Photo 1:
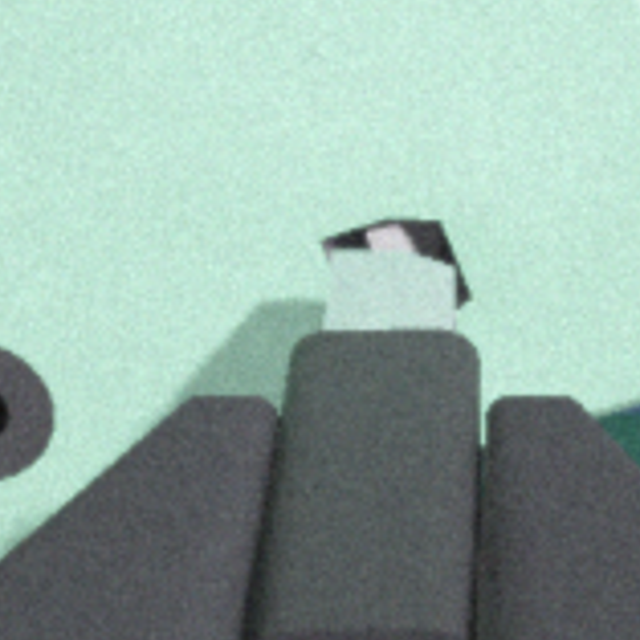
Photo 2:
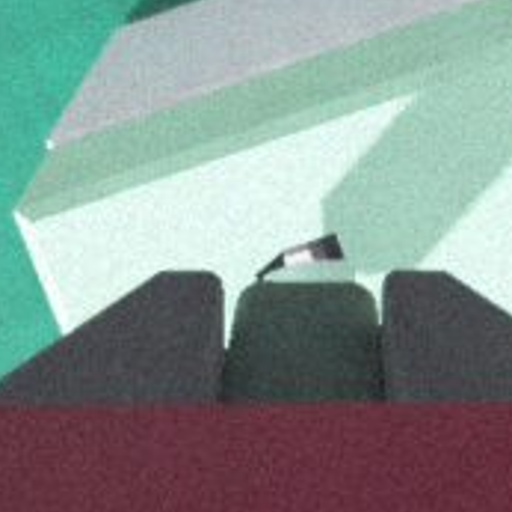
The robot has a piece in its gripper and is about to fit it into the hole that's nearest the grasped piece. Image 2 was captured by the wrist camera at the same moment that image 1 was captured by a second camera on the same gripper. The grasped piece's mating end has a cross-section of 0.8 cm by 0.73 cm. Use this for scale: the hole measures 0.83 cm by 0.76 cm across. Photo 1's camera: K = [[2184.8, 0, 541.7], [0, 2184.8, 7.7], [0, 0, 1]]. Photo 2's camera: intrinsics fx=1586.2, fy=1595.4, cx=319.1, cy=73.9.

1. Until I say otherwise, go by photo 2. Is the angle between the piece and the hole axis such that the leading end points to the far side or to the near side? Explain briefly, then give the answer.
Leading end at (309, 307)
20 mm back along its center line: (304, 400)
If it were straight, that would be at (308, 411)
The difference has a component of 11.1 px to the near side
At about 13.42 px/mm, that's 11.1 / 13.42 = 0.8 mm
Its rear end leans asin(0.8 / 20) = 2° that way, so its leading end points to the far side
=> Far side
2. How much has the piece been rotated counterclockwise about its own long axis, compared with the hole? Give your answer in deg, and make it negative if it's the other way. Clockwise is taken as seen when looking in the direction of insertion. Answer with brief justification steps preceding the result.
Across its leading end, its midline runs from (264, 307) to (353, 307)
Matched to the hole, that would run from (267, 321) to (351, 293)
So it's rolled about 19° clockwise
=> -19
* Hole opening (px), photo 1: (399, 277)
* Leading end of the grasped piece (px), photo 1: (395, 305)
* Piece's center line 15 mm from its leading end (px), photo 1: (384, 450)
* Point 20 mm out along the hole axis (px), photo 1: (380, 455)
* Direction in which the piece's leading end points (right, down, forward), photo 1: [-0.02, -0.41, 0.91]
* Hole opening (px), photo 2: (308, 291)
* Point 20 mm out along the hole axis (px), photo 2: (308, 390)
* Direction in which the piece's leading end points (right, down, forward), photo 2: [0.01, -0.18, 0.98]
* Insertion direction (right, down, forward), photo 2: [0.00, -0.22, 0.98]
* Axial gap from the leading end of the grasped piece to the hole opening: 3.6 mm
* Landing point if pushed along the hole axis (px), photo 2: (309, 291)
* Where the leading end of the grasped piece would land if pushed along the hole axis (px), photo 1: (398, 277)
